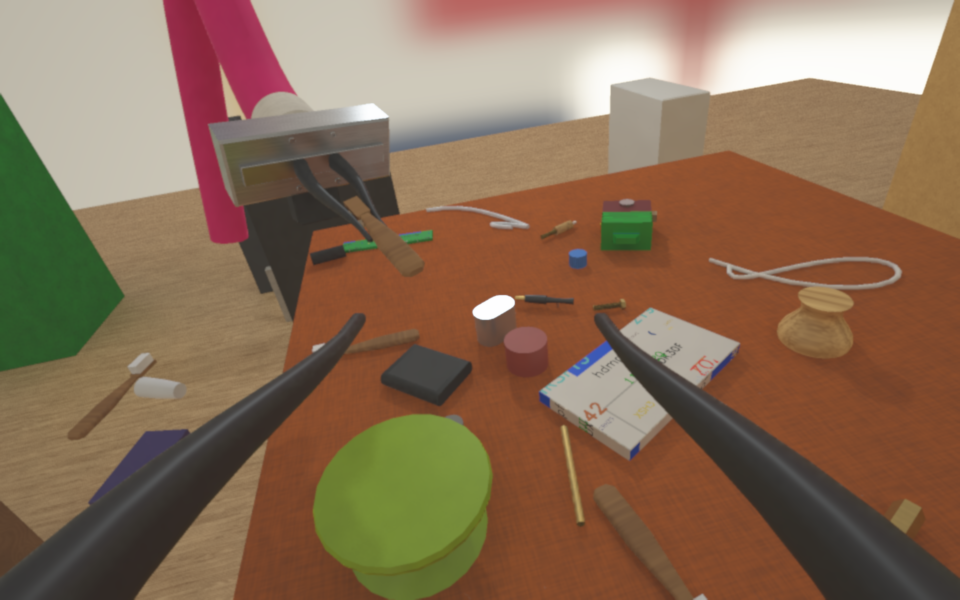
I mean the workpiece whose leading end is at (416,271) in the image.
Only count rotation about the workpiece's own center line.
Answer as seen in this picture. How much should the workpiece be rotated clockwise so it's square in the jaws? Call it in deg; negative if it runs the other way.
13

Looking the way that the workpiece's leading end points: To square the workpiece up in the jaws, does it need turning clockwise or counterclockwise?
Counterclockwise

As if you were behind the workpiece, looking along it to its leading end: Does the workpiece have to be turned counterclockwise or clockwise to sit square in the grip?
Counterclockwise
